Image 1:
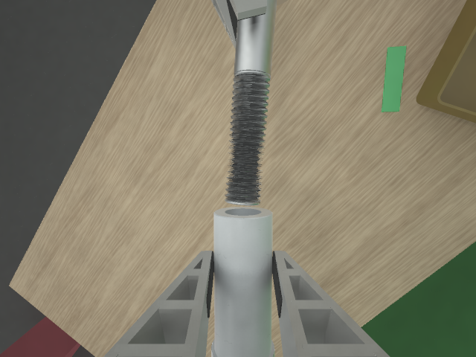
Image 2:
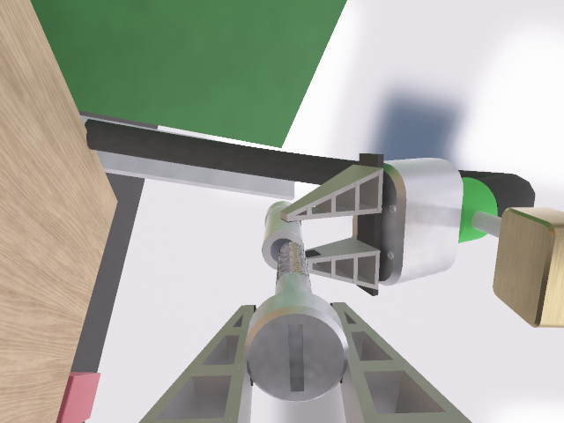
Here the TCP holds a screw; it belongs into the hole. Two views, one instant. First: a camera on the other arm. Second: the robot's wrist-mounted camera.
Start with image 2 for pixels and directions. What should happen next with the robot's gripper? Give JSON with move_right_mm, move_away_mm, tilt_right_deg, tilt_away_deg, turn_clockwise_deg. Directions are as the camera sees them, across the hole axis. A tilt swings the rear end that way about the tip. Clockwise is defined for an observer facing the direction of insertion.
{"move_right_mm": -4.8, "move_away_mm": -0.5, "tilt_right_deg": 1, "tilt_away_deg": 4, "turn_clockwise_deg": 0}
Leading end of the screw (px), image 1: [242, 202]
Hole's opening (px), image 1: [243, 211]
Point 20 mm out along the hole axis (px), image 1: [243, 167]
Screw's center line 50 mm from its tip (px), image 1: [251, 84]
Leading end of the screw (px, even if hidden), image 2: [291, 254]
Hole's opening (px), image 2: [283, 251]
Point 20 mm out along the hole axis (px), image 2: [283, 263]
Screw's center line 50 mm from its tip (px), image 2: [293, 287]
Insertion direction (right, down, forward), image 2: [0.00, -0.23, 0.97]
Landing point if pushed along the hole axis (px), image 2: [291, 251]
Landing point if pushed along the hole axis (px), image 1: [242, 214]
